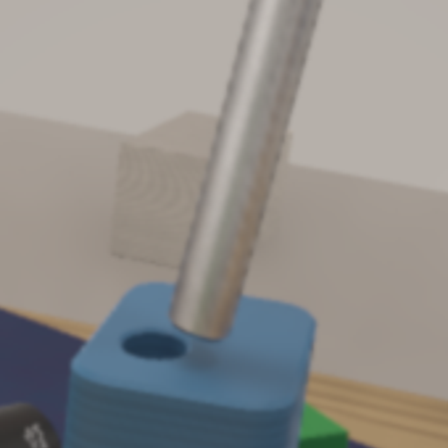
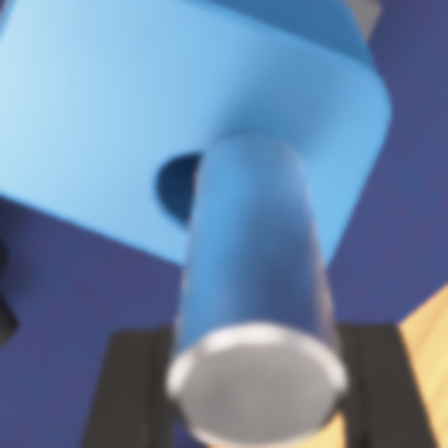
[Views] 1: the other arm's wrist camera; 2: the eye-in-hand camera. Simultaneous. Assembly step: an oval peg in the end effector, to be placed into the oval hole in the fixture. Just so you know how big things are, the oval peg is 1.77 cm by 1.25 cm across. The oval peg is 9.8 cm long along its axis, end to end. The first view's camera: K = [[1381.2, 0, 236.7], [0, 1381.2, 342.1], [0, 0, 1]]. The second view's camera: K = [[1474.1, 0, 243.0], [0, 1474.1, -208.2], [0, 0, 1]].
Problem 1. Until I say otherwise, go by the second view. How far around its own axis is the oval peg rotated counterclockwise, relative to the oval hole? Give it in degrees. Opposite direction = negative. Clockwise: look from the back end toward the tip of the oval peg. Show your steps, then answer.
Across its tip, its midline runs from (206,171) to (297,169)
Matched to the oval hole, that would run from (209,152) to (294,188)
So it's rolled about 24° counterclockwise
So: 24
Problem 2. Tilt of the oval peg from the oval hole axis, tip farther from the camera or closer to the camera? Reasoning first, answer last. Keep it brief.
If it were straight, the oval peg would be seen about 21° from end-on
It's seen about 13° from end-on
Its back end leans 21 - 13 = 8° closer to the camera, so its tip points farther from the camera
So: farther
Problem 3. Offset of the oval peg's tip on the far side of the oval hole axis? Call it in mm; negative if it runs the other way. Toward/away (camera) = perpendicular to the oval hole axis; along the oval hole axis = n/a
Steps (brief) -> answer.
The second view: tip at (251,170), oval hole at (208,195)
The first view: tip at (197,329), oval hole at (155,343)
Let g be the gap along the axis, d the offset away from the second view's camera, and s the offset to the right in the second view
s ≈ 7.5 mm
In the second view it looks -3.7 mm out along the axis: 0.37 g + 0.93 d - 0.04 s = -3.7
In the first view it looks 3.7 mm out along the axis: 0.94 g - 0.1 d - 0.32 s = 3.7
Solving: g = 5.9 mm, d = -6.0 mm
So: -6.0
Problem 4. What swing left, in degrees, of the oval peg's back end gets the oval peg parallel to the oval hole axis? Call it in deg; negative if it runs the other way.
-1
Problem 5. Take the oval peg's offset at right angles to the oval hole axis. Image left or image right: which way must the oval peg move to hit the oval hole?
Image left
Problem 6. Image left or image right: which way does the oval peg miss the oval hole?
Image right
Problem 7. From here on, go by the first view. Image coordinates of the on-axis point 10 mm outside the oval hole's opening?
(160,296)
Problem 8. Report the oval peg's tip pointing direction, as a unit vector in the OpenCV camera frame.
[-0.26, 0.93, 0.25]
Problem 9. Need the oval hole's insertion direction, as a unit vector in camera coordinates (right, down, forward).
[-0.13, 0.94, 0.33]
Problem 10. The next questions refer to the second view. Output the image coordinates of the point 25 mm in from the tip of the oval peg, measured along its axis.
(252,208)
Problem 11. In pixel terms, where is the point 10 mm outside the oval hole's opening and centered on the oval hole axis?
(209,219)
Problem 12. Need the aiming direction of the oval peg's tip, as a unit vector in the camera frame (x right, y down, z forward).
[0.00, 0.03, 1.00]
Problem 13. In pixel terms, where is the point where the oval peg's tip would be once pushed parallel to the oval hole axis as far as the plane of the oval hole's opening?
(250,157)
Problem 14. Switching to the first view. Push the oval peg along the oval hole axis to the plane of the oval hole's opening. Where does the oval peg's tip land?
(194,356)
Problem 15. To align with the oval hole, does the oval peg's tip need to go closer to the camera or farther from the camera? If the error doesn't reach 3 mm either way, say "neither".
farther
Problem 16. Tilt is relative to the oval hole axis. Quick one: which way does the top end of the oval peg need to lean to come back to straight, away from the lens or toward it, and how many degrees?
Toward the lens, 4°
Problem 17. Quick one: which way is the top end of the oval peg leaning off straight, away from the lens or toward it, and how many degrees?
Away from the lens, 4°
